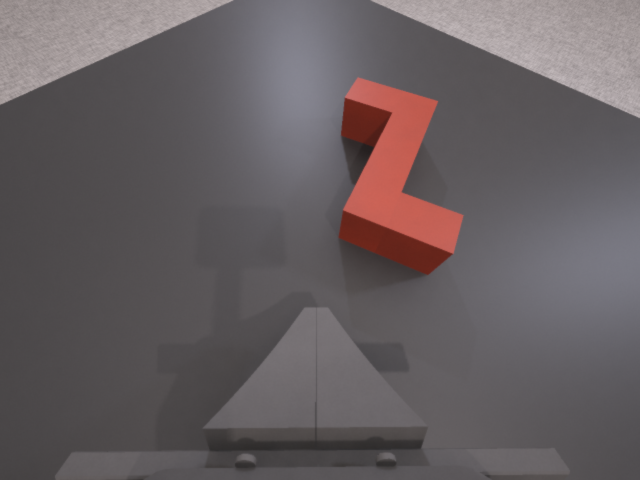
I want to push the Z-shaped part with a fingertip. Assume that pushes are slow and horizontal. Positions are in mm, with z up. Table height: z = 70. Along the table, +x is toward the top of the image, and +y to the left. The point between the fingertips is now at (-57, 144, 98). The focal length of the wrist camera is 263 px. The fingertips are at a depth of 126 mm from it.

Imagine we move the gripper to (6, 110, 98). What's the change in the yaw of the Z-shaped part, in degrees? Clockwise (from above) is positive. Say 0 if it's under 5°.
0

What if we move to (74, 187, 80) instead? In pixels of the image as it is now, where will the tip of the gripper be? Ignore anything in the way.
(260, 143)

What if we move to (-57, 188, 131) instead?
(197, 298)

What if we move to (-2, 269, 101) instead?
(91, 212)

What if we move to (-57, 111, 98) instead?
(386, 315)
